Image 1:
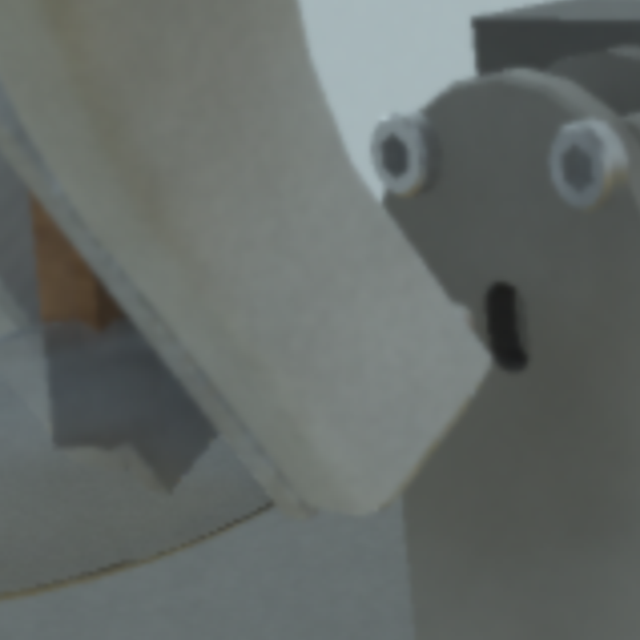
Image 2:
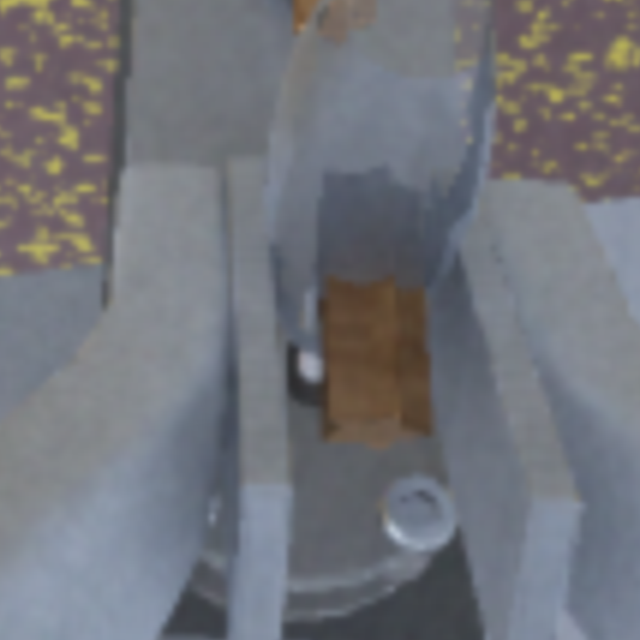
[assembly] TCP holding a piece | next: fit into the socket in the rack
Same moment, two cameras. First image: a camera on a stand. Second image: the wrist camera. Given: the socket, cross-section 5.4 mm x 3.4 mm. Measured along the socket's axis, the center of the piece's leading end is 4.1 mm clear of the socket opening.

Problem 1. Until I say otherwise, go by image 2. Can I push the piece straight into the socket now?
Yes. It's lined up and straight, so guide it straight in.
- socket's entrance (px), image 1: (507, 327)
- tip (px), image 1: (460, 340)
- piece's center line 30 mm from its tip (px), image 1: (72, 449)
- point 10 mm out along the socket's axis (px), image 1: (390, 361)
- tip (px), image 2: (317, 349)
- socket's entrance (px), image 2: (311, 369)
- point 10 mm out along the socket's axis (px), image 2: (326, 319)
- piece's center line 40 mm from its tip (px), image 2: (395, 81)
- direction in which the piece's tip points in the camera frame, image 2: [0.02, 0.50, 0.87]
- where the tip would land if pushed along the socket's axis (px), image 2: (311, 369)
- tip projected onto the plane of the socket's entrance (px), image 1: (507, 327)
